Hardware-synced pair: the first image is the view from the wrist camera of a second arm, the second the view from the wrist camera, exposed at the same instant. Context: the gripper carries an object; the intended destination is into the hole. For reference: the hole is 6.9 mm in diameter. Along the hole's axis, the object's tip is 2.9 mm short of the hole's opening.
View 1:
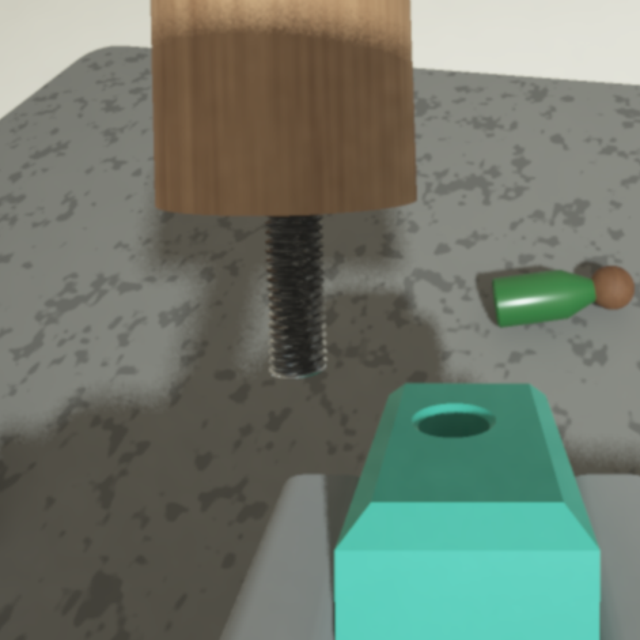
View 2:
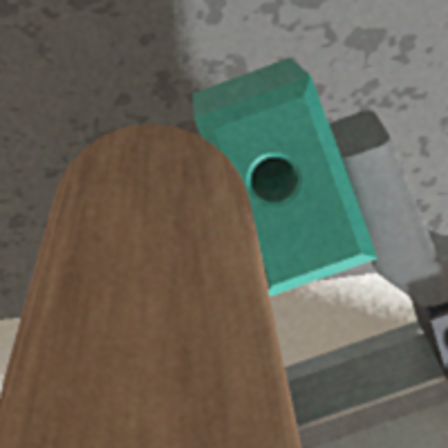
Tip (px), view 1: (298, 369)
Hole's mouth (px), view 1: (453, 419)
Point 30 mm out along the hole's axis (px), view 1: (453, 104)
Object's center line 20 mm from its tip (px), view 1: (292, 180)
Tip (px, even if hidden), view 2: (152, 184)
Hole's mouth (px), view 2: (274, 180)
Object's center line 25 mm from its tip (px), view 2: (150, 240)
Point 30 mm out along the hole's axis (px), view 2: (297, 235)
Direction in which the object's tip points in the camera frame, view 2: [0.00, -0.15, 0.99]
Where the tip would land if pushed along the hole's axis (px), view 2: (153, 180)
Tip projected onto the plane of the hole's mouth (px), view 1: (298, 396)
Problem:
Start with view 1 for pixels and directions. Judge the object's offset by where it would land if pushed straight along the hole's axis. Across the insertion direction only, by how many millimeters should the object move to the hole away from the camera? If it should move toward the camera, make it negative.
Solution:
-9 mm
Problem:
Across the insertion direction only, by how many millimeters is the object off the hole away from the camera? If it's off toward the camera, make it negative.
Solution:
+9 mm
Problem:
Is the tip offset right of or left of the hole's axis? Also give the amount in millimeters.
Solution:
15 mm left
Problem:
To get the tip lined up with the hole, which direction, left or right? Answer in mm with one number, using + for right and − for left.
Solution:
15
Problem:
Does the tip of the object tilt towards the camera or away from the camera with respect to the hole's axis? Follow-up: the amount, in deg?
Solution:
3 degrees away
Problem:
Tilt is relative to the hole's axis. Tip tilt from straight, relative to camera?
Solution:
3° away from the camera.
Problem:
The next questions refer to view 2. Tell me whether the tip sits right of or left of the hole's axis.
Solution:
Left
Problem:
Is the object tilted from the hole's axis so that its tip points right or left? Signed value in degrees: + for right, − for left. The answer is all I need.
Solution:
-1
